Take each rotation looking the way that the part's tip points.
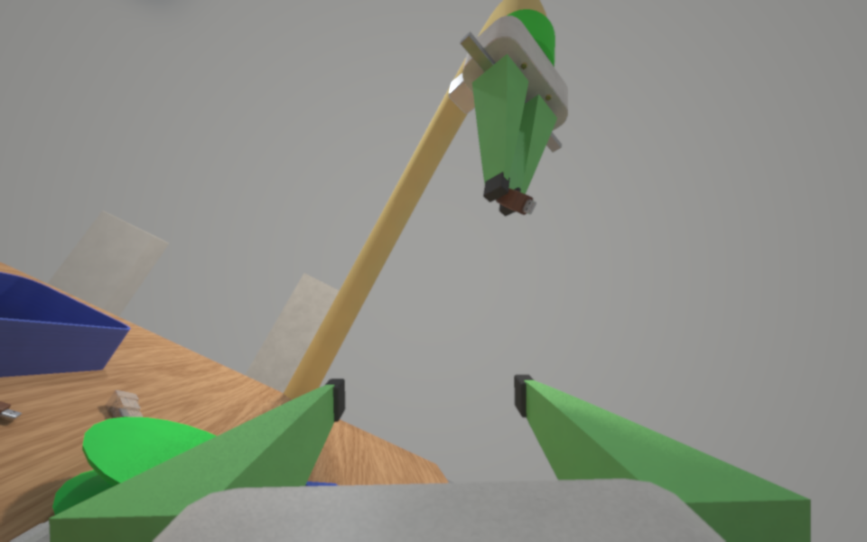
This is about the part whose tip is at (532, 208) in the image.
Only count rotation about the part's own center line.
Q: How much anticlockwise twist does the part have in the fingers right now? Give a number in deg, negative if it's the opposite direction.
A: -15.8
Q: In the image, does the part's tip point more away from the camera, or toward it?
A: toward
